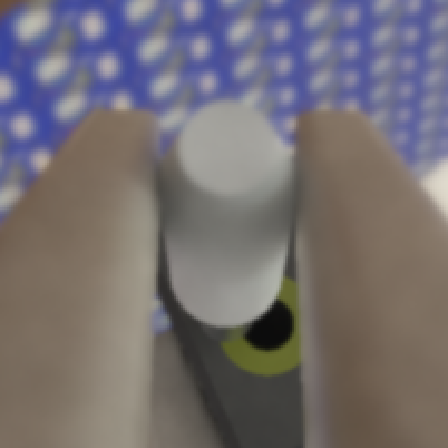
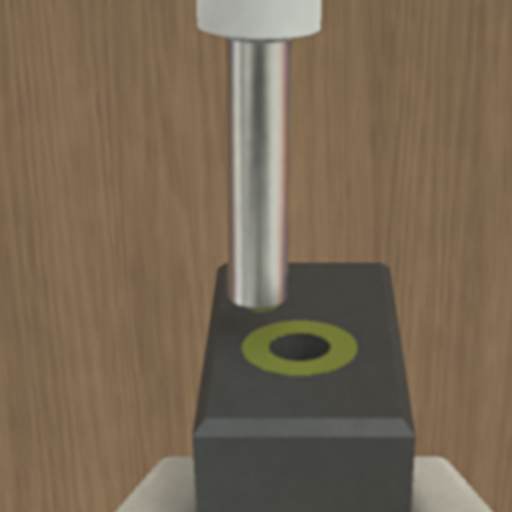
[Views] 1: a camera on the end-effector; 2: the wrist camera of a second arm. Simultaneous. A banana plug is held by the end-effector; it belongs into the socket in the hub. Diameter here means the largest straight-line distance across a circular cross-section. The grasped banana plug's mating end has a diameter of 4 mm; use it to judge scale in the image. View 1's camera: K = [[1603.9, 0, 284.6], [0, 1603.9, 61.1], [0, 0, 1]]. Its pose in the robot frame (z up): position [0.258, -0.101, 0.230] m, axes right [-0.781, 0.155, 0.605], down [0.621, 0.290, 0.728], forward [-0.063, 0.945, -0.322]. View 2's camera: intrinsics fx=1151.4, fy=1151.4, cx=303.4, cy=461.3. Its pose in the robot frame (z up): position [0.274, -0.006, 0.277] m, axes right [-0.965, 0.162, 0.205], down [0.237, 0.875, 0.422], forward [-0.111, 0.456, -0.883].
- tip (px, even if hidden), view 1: (225,317)
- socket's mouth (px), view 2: (299,347)
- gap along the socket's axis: 0.0025 m

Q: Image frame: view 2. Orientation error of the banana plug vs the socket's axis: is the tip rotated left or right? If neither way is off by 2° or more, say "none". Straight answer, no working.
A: none
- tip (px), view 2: (257,303)
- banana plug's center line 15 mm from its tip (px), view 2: (258,77)
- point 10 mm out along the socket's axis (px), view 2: (299,207)
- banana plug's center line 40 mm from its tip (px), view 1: (227,188)

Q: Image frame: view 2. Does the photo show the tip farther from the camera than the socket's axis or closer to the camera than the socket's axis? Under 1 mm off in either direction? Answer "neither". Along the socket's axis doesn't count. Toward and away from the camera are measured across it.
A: farther
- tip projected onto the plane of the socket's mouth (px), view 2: (258,336)
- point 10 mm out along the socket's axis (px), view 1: (270,307)
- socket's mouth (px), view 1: (267,324)
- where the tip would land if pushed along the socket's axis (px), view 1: (225,321)

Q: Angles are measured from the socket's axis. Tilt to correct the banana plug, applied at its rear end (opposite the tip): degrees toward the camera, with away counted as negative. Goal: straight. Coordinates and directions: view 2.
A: 2.6°

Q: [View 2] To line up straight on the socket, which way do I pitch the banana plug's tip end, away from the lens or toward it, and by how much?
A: Away from the lens, 2.6°
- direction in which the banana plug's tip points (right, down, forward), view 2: [-0.02, 0.86, 0.51]

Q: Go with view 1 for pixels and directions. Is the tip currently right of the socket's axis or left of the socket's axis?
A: left

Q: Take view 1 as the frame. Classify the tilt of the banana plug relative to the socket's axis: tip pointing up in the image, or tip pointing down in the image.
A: down

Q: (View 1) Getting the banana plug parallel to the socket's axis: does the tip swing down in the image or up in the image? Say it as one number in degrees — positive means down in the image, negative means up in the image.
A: -2.9
